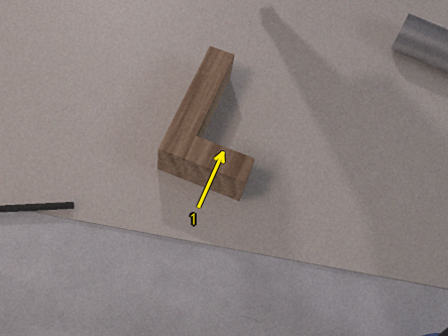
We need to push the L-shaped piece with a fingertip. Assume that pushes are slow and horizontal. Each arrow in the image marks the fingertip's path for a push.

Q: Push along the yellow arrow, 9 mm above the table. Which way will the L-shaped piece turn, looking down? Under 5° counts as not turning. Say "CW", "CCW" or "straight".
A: CCW
